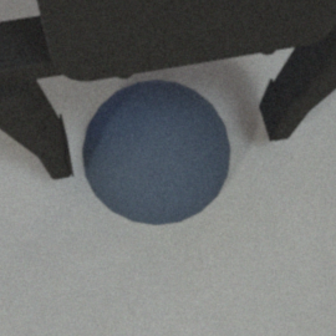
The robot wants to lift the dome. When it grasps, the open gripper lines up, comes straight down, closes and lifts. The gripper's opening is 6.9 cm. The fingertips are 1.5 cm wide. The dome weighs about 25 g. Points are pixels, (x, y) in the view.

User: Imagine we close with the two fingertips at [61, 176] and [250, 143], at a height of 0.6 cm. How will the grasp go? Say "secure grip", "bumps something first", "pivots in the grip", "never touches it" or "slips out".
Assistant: secure grip
